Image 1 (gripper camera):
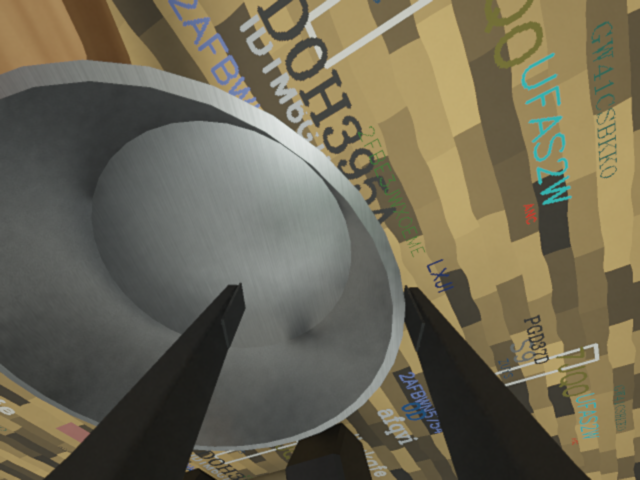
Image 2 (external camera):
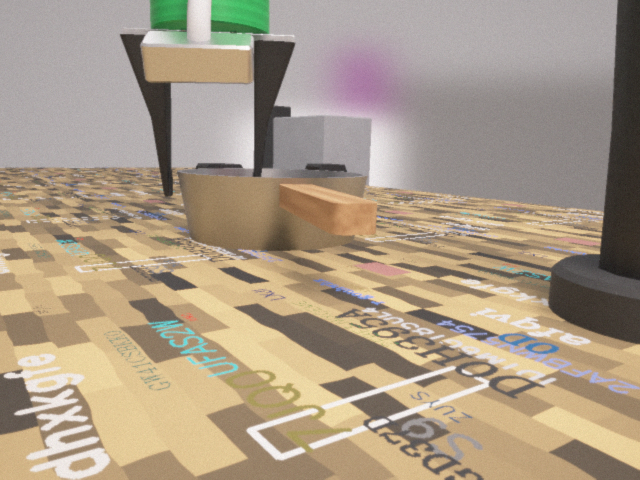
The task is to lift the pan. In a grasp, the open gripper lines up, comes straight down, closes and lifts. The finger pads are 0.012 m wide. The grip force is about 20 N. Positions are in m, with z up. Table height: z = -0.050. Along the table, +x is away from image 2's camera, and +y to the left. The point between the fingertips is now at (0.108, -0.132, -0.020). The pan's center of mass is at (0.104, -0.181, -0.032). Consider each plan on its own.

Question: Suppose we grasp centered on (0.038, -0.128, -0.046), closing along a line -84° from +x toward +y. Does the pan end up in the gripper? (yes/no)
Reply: no

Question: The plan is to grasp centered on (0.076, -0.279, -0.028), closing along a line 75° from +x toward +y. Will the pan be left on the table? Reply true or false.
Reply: true

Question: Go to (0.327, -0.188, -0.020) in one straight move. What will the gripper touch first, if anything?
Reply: The pan
